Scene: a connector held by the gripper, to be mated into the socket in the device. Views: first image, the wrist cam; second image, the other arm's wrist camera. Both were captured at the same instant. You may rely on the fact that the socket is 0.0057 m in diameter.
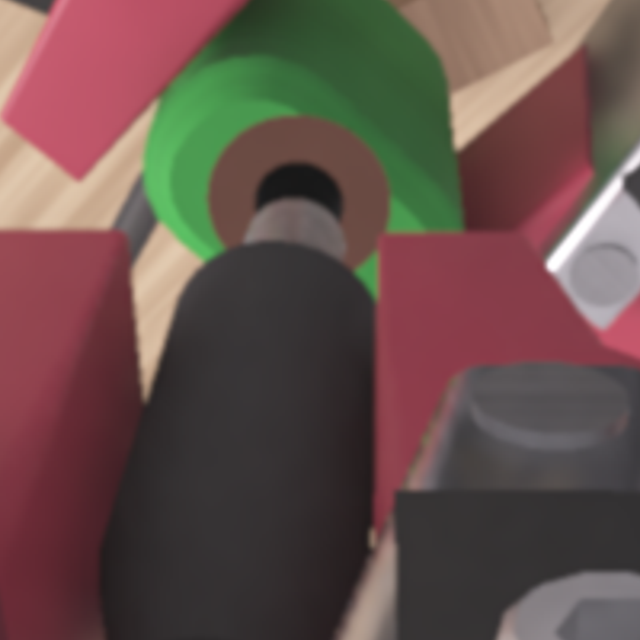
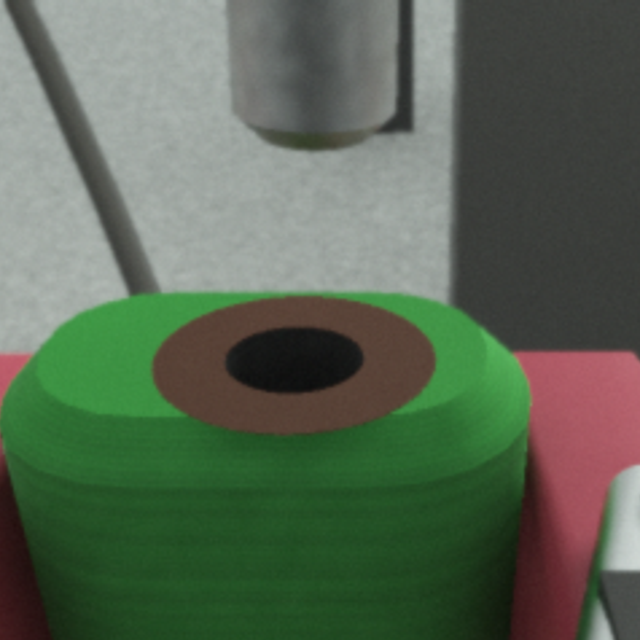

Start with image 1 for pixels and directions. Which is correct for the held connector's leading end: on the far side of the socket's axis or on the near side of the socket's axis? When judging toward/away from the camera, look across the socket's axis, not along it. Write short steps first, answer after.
Image 1: tip at (297, 238), socket at (299, 204)
Image 2: tip at (314, 133), socket at (294, 359)
Let g be the gap along the axis, d the offset away from image 1's camera, and s the offset to the right in image 1
s ≈ 0.1 mm
In image 1 it looks 1.9 mm out along the axis: 0.43 g + 0.91 d = 1.9
In image 2 it looks 7.5 mm out along the axis: 0.88 g + 0.4 d - 0.24 s = 7.5
Solving: g = 9.7 mm, d = -2.5 mm
=> Near side
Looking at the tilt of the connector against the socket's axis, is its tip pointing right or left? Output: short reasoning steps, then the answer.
Tip at (297, 238)
30 mm back along its center line: (233, 583)
If it were straight, that would be at (260, 582)
The difference has a component of 26.6 px left
At about 25.41 px/mm, that's 26.6 / 25.41 = 1.0 mm
Its back end leans asin(1.0 / 30) = 2° that way, so its tip points right
=> Right
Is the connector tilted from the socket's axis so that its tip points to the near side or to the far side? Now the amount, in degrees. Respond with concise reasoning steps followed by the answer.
Tip at (297, 238)
30 mm back along its center line: (233, 583)
If it were straight, that would be at (260, 582)
The difference has a component of 3.3 px to the far side
At about 19.22 px/mm, that's 3.3 / 19.22 = 0.2 mm
Its back end leans asin(0.2 / 30) = 0° that way
=> 0°
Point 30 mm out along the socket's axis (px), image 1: (268, 487)
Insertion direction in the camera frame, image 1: [0.00, -0.62, 0.78]
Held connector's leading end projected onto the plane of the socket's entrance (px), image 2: (325, 384)
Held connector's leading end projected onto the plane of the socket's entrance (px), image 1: (304, 168)
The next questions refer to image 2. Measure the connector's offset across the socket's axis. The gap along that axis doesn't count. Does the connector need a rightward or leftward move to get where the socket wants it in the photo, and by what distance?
Leftward, 1.2 mm
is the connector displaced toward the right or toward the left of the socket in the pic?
toward the right
